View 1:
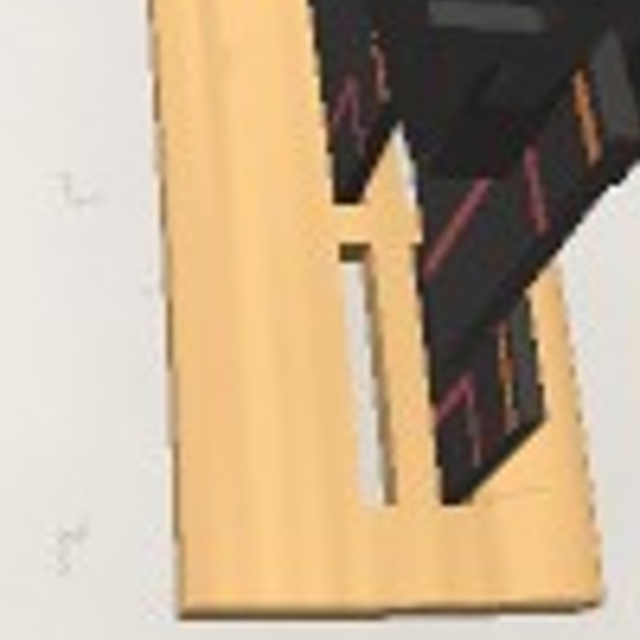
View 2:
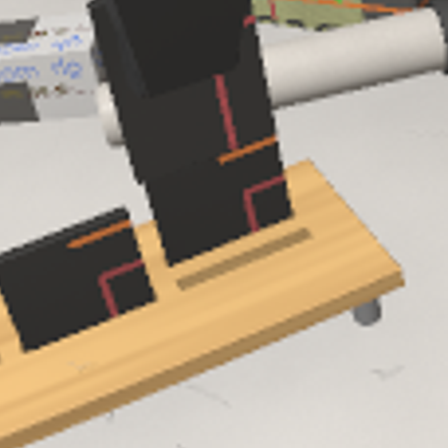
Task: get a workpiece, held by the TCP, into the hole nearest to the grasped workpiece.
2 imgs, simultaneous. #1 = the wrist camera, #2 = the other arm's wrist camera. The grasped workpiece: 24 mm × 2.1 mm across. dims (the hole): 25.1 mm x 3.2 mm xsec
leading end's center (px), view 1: (431,219)
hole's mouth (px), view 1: (368,369)
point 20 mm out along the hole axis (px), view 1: (433,269)
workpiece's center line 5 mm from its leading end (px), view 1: (450,186)
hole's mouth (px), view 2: (244,258)
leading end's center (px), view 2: (206,156)
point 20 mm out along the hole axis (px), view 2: (221,166)
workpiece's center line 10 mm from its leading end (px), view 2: (194,104)
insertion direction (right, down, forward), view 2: [0.10, 0.83, 0.55]
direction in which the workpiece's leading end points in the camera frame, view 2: [0.10, 0.83, 0.54]
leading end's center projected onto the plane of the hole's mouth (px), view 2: (234,267)
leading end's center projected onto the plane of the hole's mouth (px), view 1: (354,345)
